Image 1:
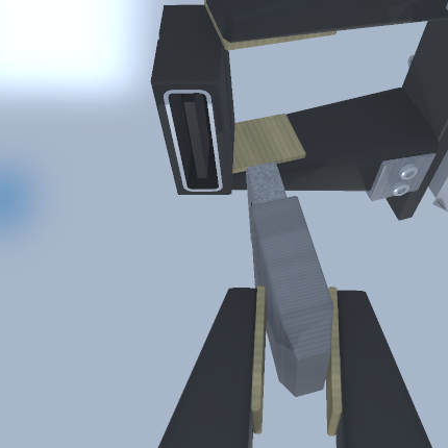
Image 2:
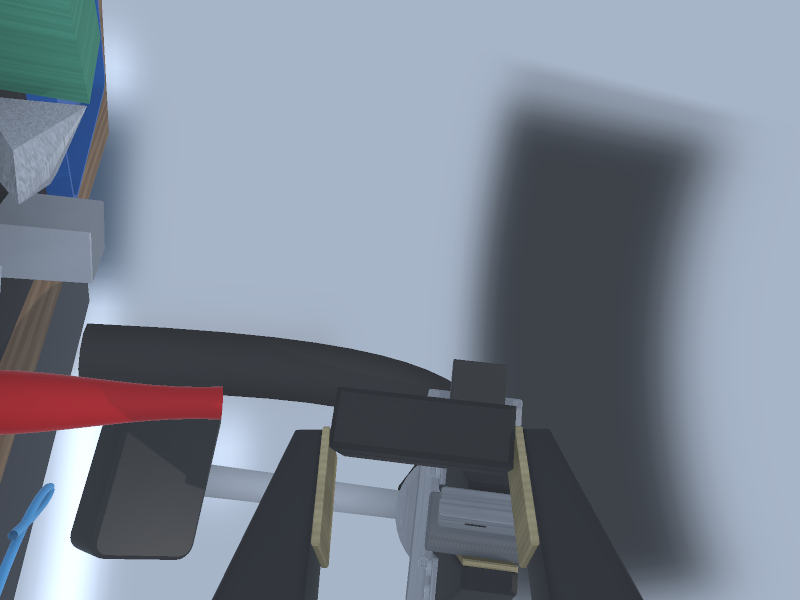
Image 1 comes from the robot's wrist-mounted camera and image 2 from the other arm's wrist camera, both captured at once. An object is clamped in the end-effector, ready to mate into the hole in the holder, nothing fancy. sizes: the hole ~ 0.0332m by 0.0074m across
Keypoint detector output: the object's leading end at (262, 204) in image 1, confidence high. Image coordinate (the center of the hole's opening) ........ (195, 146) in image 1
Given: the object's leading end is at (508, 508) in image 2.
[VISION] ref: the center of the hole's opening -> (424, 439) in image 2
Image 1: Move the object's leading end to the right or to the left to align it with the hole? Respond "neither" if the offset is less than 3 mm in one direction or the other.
left
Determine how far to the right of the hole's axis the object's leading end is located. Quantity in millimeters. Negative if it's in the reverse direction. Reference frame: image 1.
+16
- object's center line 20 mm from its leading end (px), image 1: (283, 278)
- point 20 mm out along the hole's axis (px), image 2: (426, 447)
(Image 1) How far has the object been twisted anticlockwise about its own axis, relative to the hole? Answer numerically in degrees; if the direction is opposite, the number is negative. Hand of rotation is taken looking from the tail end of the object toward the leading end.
0
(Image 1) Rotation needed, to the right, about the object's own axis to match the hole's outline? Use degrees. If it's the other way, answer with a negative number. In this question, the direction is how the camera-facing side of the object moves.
0
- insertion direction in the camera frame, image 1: [-0.01, -0.79, 0.61]
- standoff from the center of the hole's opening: 1 mm
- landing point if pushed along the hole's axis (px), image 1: (262, 200)
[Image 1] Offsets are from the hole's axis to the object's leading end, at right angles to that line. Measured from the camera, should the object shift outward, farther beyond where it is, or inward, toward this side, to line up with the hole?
Inward
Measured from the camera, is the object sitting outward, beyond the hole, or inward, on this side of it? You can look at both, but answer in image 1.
Outward
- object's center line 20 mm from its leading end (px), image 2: (498, 528)
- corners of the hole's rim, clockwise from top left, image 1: (167, 92), (205, 92), (219, 189), (187, 189)
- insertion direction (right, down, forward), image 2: [-0.06, -0.35, -0.94]
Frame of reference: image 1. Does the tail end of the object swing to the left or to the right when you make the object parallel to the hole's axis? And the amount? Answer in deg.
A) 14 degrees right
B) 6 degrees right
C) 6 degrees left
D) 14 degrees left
D
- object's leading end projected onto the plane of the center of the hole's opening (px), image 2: (509, 508)
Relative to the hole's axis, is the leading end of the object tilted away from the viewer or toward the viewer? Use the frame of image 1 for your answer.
away
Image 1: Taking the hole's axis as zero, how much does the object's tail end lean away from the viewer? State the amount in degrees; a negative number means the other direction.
-2
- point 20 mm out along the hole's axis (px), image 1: (187, 227)
